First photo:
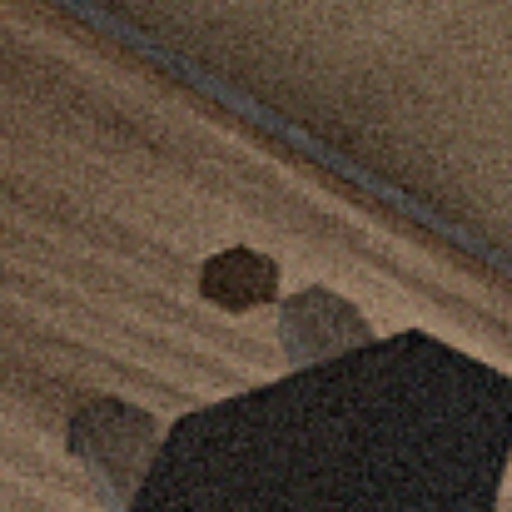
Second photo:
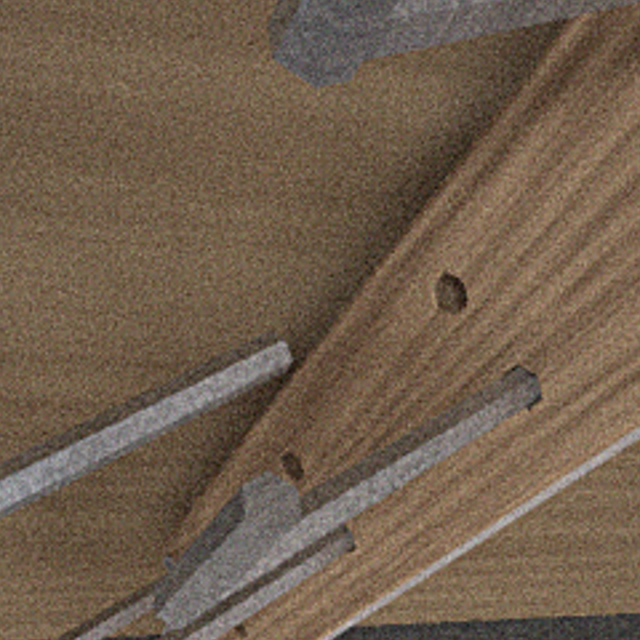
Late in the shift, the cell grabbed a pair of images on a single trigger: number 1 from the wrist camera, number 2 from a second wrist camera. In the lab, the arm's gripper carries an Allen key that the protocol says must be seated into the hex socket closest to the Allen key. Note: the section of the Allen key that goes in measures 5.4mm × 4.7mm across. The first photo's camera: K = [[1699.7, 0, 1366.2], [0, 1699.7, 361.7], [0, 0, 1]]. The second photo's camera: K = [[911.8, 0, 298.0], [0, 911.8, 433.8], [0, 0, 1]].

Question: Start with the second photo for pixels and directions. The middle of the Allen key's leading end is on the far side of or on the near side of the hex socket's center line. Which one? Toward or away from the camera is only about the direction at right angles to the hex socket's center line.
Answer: Far side
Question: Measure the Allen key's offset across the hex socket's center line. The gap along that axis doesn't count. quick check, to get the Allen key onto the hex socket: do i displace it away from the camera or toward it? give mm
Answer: toward the camera, 5 mm
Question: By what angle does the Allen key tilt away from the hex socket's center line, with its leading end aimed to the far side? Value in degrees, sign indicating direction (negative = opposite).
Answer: -10
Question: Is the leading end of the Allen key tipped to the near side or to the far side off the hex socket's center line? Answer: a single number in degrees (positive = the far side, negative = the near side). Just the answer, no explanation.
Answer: -10
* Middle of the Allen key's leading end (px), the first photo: [315, 318]
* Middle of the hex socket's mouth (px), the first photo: [239, 279]
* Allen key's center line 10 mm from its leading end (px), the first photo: [334, 350]
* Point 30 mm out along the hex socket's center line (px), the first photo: [346, 408]
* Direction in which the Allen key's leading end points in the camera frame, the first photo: [-0.60, -0.24, 0.76]
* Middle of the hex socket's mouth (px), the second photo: [448, 294]
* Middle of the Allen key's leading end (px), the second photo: [281, 349]
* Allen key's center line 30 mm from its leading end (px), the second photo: [62, 459]
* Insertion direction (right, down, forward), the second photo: [0.72, -0.38, 0.58]
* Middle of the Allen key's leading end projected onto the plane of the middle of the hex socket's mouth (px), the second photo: [415, 288]
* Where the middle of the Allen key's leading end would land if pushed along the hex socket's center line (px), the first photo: [224, 214]
